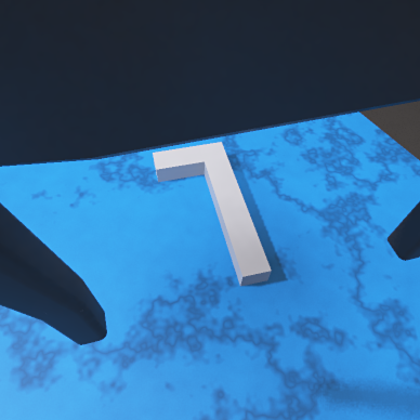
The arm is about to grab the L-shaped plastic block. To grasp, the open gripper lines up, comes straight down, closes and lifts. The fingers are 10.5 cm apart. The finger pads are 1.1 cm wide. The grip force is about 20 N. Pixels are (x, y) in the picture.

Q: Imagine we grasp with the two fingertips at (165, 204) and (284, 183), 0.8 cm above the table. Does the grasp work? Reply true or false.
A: true
